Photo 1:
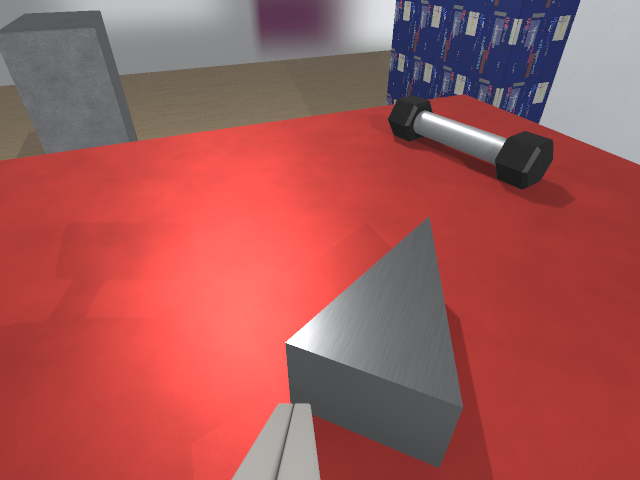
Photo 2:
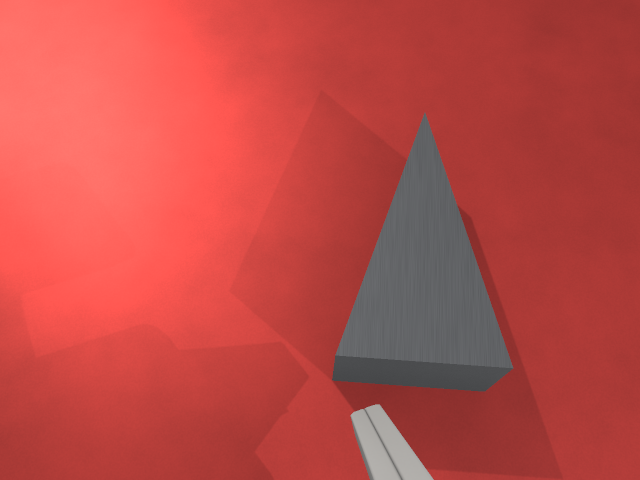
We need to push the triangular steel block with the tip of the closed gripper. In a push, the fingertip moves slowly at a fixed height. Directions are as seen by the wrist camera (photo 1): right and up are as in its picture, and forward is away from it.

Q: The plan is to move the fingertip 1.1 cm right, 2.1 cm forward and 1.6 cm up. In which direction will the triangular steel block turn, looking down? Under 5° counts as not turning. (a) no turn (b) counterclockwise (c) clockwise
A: c

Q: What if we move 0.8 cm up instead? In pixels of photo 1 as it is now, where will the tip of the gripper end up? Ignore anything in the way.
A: [294, 395]
